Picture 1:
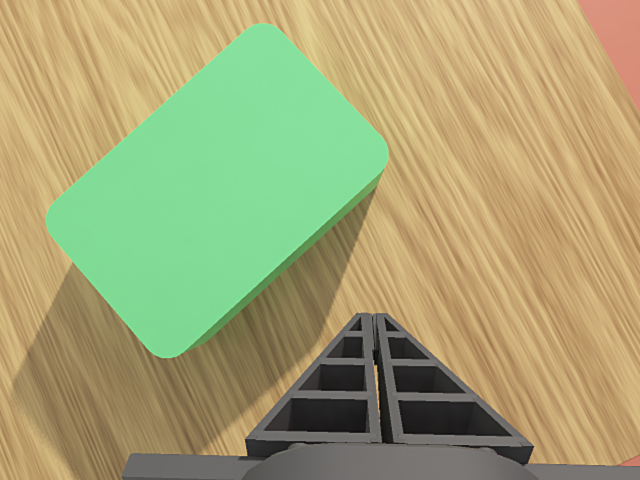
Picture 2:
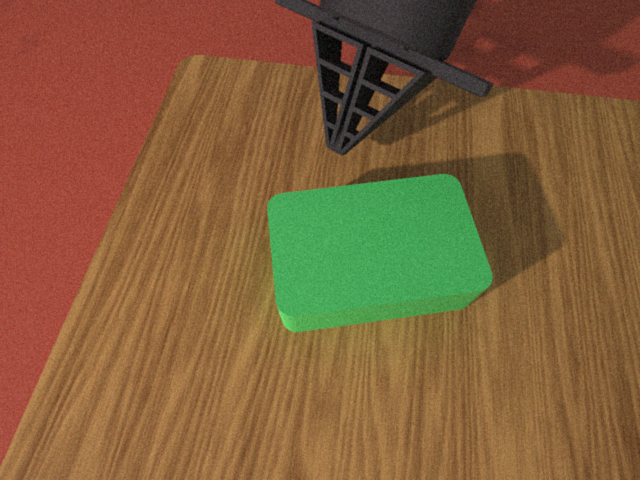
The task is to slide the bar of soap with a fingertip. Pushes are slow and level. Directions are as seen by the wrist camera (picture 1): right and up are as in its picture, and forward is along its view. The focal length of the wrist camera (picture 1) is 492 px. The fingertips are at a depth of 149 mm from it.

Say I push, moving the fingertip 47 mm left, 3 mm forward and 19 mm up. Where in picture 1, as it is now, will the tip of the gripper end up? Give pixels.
[217, 257]

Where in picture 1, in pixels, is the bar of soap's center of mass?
[226, 194]

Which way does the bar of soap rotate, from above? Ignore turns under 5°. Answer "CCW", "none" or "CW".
CW

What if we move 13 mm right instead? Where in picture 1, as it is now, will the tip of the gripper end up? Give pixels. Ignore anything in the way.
[412, 320]

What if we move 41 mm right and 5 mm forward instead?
[501, 318]
